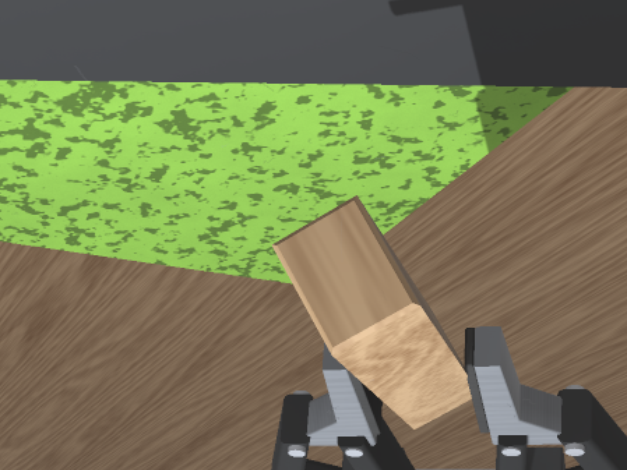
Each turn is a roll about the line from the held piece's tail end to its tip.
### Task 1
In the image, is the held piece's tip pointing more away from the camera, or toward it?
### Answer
Toward
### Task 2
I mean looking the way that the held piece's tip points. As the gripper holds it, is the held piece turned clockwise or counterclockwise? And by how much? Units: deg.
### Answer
Clockwise, 28°
